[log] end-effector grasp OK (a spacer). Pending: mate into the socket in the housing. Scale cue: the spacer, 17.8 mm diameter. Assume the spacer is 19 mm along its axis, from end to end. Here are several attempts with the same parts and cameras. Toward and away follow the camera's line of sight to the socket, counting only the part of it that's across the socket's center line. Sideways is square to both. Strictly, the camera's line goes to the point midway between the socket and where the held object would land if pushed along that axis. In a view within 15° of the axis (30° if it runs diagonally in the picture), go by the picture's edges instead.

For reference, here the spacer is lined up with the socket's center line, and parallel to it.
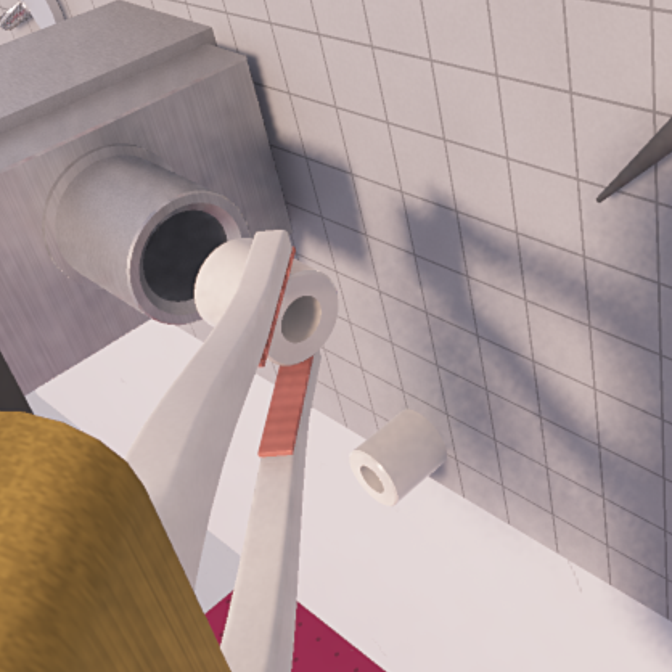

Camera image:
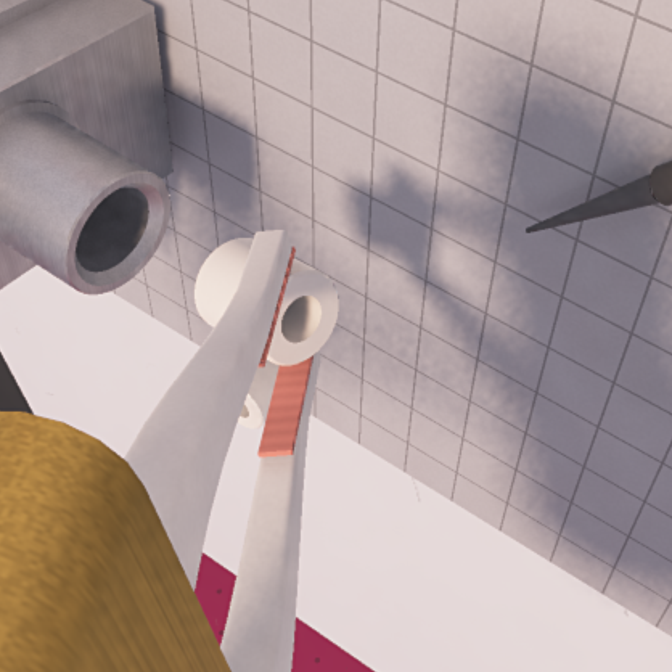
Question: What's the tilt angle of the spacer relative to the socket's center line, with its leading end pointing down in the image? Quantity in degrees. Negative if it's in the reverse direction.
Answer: 1.5
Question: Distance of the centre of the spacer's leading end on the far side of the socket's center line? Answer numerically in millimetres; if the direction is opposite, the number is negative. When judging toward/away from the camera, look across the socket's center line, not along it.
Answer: -5
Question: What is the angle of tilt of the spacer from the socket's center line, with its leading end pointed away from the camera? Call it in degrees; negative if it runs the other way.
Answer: 20.5

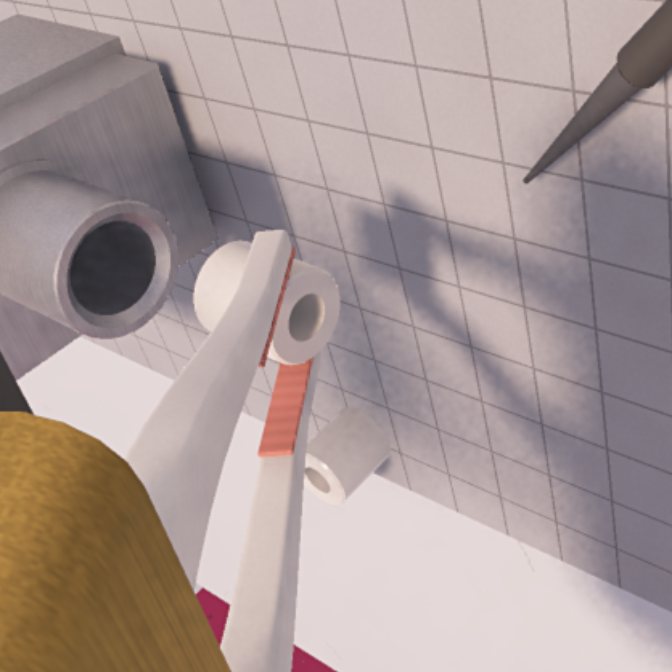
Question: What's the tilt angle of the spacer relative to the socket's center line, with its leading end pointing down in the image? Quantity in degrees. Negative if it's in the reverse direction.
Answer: -0.3
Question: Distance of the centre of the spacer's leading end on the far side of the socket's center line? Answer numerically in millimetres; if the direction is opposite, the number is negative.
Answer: 5
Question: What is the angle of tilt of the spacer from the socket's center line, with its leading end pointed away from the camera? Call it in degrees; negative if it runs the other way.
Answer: -0.4

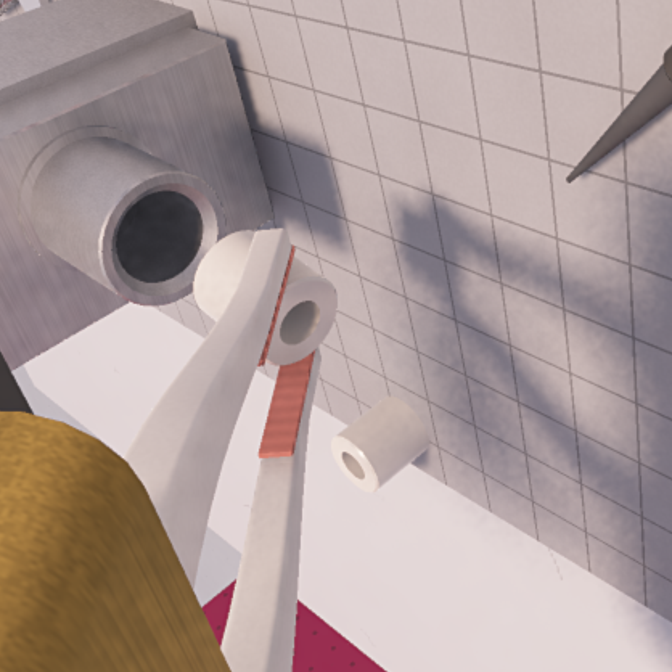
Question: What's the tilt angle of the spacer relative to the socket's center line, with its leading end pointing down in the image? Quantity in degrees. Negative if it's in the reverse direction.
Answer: -6.1
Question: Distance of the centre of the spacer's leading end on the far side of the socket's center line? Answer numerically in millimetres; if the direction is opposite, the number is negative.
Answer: 3
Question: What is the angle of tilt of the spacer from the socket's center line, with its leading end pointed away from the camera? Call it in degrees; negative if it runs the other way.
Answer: -5.5

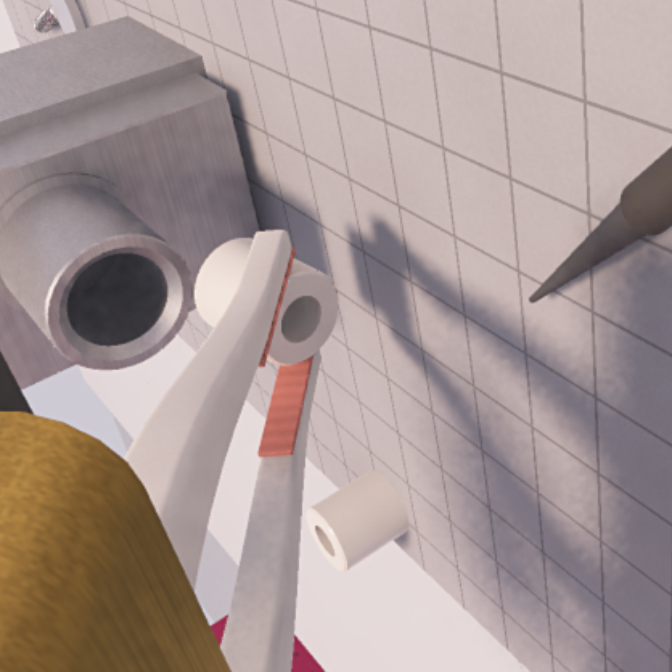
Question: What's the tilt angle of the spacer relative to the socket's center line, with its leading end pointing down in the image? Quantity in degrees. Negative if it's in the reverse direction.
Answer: 7.8
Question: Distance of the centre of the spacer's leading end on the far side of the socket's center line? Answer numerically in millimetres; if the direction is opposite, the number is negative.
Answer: 7
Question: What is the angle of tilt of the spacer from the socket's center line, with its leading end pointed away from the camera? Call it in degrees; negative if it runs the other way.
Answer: -3.2

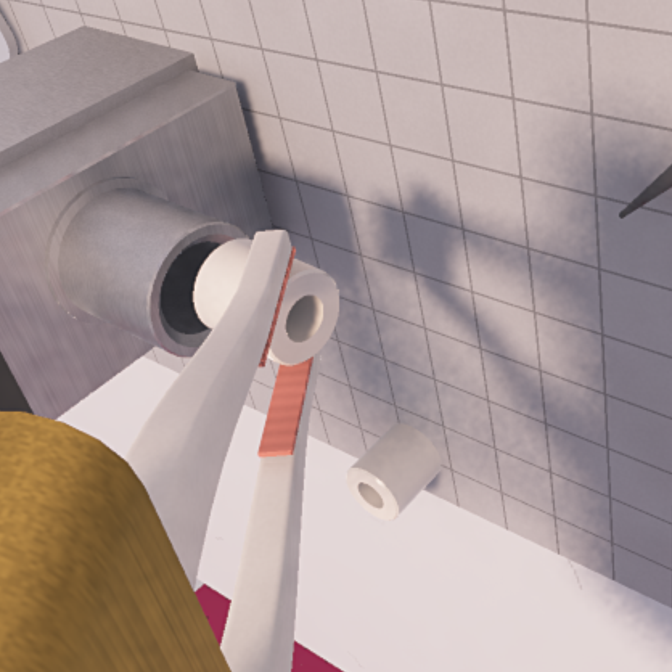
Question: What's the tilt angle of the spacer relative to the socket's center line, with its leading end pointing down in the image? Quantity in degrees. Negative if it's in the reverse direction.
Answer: -2.0
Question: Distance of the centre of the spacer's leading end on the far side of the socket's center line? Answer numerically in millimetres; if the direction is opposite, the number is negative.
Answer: -4
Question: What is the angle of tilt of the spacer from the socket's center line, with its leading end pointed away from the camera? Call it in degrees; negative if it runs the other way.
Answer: 1.9

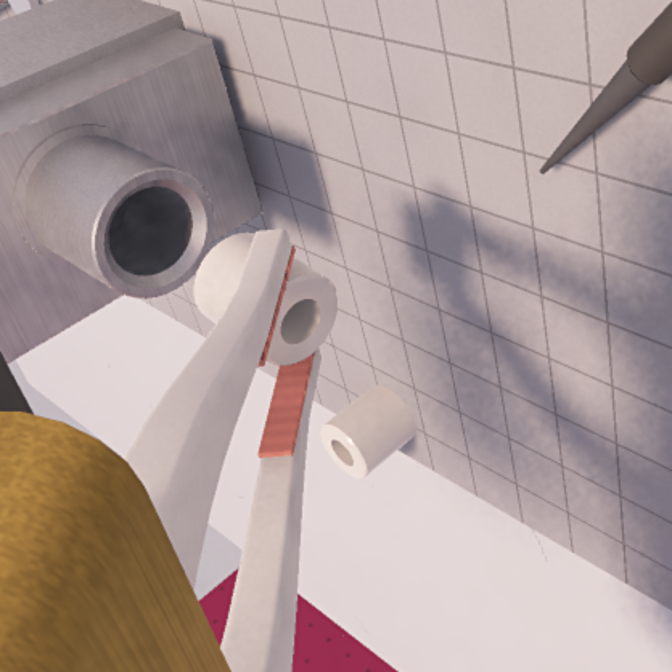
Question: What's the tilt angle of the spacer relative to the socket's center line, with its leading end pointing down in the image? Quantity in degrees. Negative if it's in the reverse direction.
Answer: -4.2
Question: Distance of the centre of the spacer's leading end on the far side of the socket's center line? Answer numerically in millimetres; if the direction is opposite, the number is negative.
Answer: 0
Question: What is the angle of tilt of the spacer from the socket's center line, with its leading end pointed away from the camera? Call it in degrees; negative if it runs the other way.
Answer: -3.5
